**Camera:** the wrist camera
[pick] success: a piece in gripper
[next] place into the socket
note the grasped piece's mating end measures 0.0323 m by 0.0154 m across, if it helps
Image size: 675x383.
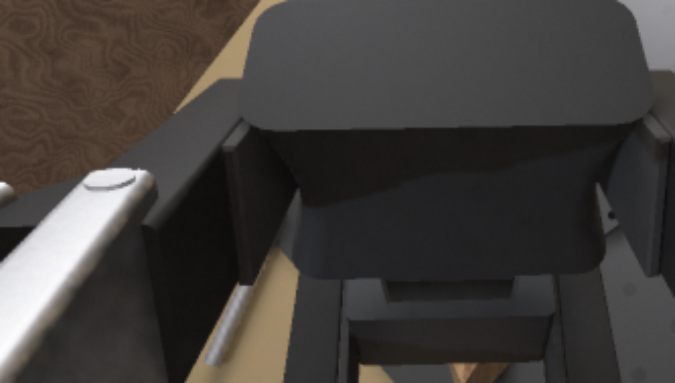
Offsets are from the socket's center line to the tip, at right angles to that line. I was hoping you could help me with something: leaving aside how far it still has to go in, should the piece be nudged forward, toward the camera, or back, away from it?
back
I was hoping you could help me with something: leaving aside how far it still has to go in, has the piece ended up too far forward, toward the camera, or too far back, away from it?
forward
